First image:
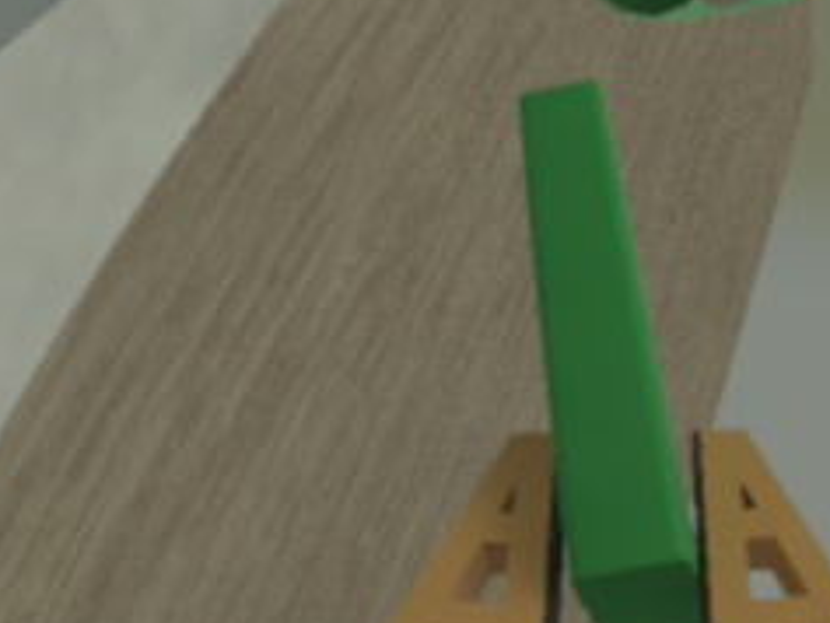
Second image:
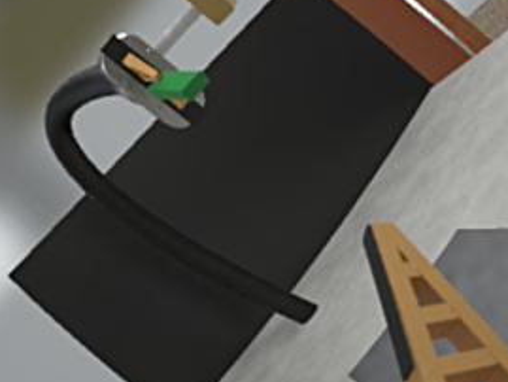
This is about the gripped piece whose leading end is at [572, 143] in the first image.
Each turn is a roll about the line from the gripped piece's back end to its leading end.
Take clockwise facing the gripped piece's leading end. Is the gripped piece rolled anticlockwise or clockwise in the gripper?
clockwise
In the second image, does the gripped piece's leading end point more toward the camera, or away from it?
toward
